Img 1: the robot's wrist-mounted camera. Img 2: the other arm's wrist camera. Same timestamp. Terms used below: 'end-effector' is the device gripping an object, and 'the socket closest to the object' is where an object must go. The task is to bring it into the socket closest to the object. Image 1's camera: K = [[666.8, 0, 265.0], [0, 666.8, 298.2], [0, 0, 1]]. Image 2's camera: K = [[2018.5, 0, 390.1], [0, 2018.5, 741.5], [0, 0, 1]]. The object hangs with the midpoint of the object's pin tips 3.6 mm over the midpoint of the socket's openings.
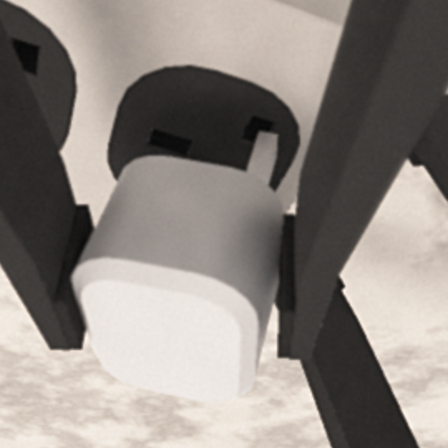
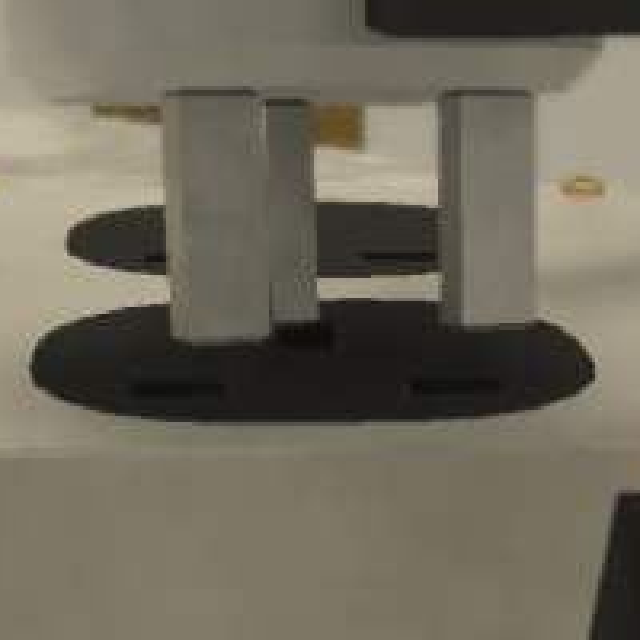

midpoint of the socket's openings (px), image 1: (201, 153)
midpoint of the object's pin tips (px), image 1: (225, 172)
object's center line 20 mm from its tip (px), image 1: (203, 237)
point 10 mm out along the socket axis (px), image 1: (197, 185)
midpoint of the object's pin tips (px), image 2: (311, 329)
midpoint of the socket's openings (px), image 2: (312, 354)
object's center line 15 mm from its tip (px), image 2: (305, 133)
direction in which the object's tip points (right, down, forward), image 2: [0.02, 0.97, 0.26]
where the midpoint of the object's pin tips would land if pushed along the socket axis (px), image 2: (311, 373)
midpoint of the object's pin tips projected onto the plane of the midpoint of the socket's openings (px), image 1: (226, 161)
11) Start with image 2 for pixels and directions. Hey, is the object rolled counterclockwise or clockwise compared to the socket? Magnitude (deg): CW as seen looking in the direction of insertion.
19° counterclockwise
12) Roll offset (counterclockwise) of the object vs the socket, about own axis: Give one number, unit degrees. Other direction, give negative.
19
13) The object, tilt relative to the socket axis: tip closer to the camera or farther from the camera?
closer
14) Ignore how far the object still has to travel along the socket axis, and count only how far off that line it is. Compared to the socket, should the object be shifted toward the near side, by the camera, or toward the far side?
Toward the far side, 6 mm.
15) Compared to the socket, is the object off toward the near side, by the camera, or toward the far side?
Toward the near side, 6 mm.
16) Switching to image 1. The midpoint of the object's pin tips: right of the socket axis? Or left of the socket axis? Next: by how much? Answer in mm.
6 mm right
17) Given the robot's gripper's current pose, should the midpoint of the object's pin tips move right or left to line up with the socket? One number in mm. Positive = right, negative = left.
-6
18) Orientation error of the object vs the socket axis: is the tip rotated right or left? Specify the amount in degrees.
10° right
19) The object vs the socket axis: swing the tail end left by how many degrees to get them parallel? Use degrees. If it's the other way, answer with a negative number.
-10
